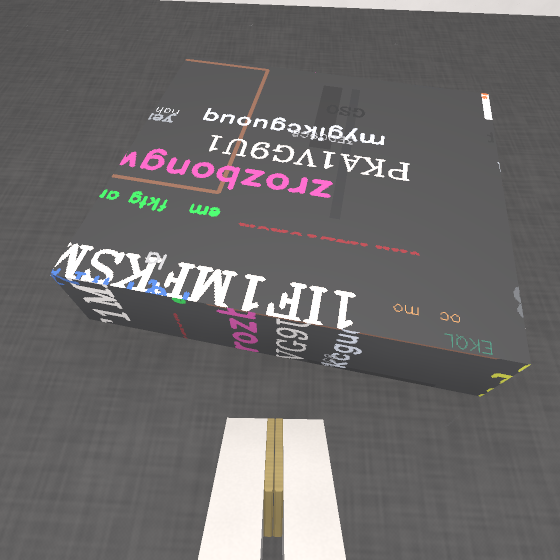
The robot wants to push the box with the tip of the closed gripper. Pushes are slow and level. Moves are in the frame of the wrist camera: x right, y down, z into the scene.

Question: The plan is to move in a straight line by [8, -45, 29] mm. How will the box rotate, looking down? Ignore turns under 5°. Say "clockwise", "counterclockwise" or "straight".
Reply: straight

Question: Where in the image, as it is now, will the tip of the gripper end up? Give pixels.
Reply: [295, 299]
